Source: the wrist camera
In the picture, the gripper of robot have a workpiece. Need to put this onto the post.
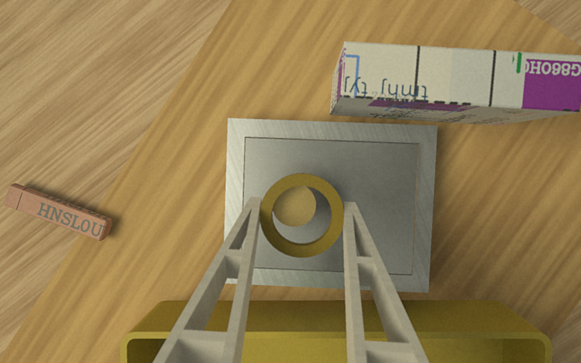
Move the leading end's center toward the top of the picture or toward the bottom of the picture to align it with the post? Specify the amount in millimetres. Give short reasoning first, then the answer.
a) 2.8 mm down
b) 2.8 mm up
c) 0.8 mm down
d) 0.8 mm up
Leading end at [301, 214], post at [294, 205]
Gap along the axis ≈ 1.8 mm
Pushed straight on, it lands at [301, 213]
Its miss has a component of 8.2 px toward the bottom of the picture
Scale that way ≈ 2.94 px/mm
Offset = 8.2 / 2.94 = 2.8 mm
Answer: b
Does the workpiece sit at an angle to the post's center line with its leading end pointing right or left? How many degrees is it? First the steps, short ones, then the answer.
Leading end at [301, 214]
10 mm back along its center line: [301, 217]
If it were straight, that would be at [301, 217]
The difference has a component of 0.0 px right
At about 3.19 px/mm, that's 0.0 / 3.19 = 0.0 mm
Its tail end leans asin(0.0 / 10) = 0° that way
Answer: 0°
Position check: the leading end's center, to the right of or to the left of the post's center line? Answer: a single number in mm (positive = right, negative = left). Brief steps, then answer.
Leading end at [301, 214], post at [294, 205]
Gap along the axis ≈ 1.8 mm
Pushed straight on, it lands at [301, 213]
Its miss has a component of 7.9 px right
Scale that way ≈ 2.96 px/mm
Offset = 7.9 / 2.96 = 2.7 mm
Answer: 2.7
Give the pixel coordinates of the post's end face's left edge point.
[272, 205]
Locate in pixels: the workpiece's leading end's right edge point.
[342, 214]
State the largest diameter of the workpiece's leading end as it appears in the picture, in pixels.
82
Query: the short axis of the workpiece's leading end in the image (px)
81
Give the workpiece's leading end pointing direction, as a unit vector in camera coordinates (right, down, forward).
[0.03, -0.05, 1.00]
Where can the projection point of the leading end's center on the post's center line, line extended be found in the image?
[293, 205]
